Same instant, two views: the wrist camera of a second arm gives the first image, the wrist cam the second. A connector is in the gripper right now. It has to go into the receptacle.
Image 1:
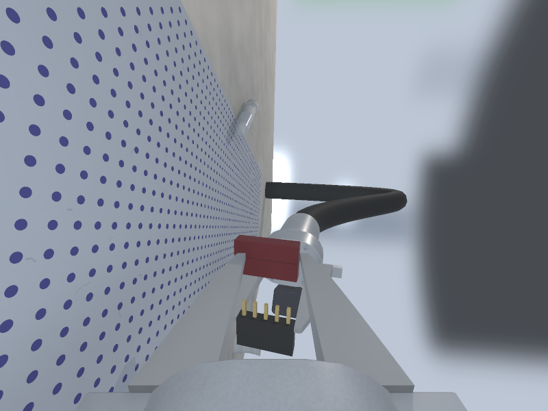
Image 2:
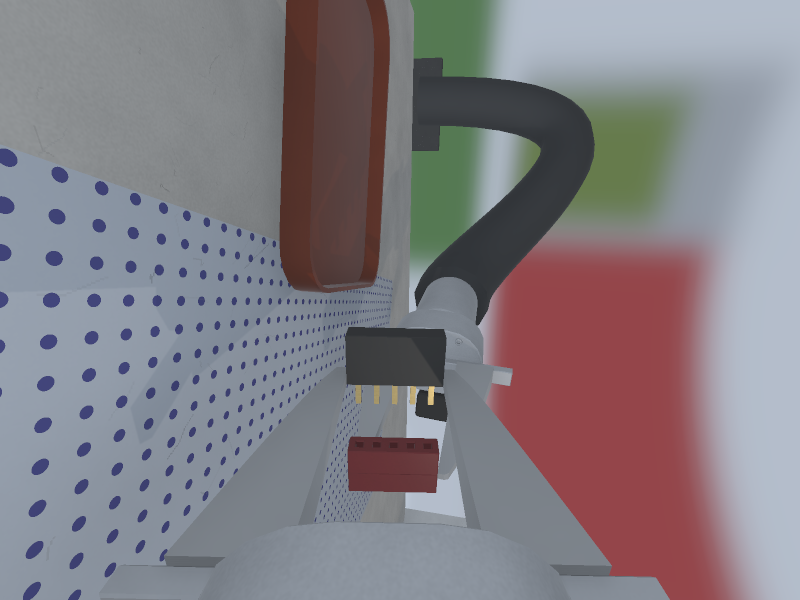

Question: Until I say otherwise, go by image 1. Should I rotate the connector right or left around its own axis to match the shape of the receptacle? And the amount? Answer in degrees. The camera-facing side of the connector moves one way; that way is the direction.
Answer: 0 deg
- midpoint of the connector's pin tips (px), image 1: (266, 304)
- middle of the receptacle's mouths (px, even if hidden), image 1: (266, 274)
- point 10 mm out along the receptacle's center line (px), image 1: (266, 287)
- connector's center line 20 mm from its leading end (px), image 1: (265, 328)
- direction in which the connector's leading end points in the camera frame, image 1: [0.02, -0.97, -0.24]
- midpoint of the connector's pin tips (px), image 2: (394, 402)
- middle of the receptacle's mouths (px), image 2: (393, 444)
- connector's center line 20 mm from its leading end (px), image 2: (395, 363)
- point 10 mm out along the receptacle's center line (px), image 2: (394, 426)
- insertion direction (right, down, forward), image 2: [-0.02, 0.94, 0.33]
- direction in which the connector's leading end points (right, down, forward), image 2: [-0.02, 0.94, 0.33]
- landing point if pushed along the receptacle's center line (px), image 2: (393, 444)
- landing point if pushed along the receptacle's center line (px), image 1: (266, 274)

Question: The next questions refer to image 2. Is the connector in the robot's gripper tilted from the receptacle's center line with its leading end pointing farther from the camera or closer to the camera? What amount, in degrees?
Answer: 0 deg
